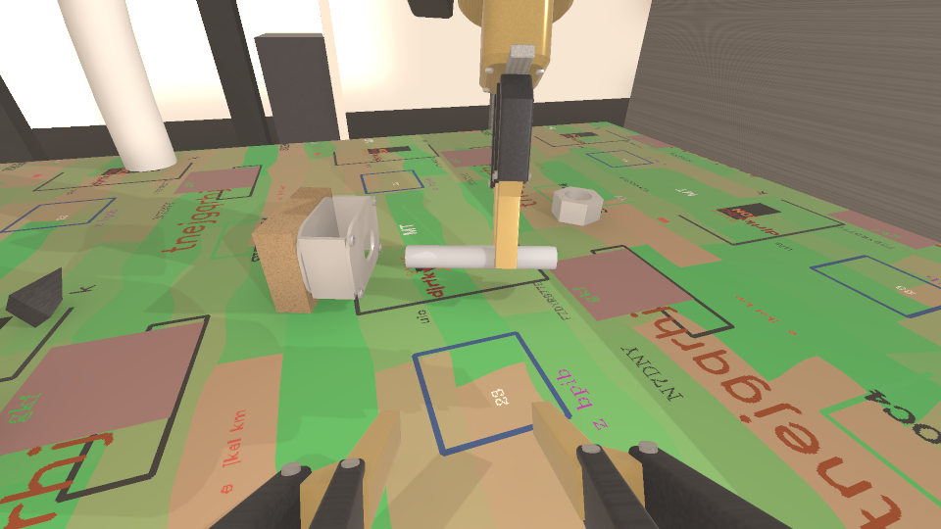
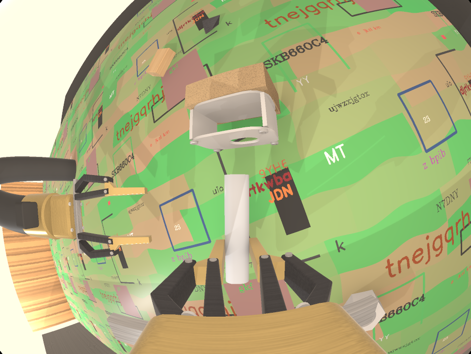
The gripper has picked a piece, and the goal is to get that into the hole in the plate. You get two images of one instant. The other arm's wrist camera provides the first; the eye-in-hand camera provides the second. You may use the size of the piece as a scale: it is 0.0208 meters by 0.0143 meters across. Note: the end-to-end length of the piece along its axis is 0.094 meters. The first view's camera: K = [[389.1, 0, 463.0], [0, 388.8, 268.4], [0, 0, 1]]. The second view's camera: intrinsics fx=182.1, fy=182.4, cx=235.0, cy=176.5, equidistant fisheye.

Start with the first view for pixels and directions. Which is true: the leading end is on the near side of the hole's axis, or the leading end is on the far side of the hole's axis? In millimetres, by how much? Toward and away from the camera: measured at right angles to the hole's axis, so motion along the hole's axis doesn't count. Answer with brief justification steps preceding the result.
The first view: leading end at x=408, y=256, hole at x=369, y=244
The second view: leading end at x=236, y=175, hole at x=244, y=141
Let g be the gap along the axis, d the offset away from the first view's camera, and s the offset downward in the first view
s ≈ 7.1 mm
In the first view it looks 24.8 mm out along the axis: 0.97 g + 0.26 d = 24.8
In the second view it looks -7.4 mm across the axis (right is positive): 0.99 d - 0.17 s = -7.4
Solving: g = 27.2 mm, d = -6.3 mm
Final answer: 6.3 mm to the near side
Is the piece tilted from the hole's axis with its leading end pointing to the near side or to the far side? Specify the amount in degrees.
2° to the far side
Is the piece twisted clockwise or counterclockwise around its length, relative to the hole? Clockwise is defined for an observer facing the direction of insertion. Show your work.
Across its leading end, its midline runs from x=408, y=245 to x=408, y=267
Matched to the hole, that would run from x=407, y=246 to x=409, y=265
So it's rolled about 25° clockwise
Final answer: clockwise
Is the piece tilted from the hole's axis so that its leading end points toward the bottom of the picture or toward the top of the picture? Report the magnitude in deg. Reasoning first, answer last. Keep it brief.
Leading end at x=408, y=256
50 mm back along its center line: x=484, y=256
If it were straight, that would be at x=484, y=258
The difference has a component of 1.1 px toward the top of the picture
At about 1.54 px/mm, that's 1.1 / 1.54 = 0.7 mm
Its rear end leans asin(0.7 / 50) = 1° that way, so its leading end points toward the bottom of the picture
Final answer: 1° down
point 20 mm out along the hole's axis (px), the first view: x=398, y=245
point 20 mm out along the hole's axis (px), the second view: x=245, y=165
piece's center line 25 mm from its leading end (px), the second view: x=236, y=205
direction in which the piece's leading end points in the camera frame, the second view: [-0.01, -1.00, 0.08]
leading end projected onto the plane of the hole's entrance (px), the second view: x=235, y=143
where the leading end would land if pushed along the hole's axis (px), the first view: x=366, y=255
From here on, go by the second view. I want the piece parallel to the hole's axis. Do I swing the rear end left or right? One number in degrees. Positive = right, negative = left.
2
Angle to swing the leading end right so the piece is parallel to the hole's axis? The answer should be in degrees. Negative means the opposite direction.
-2
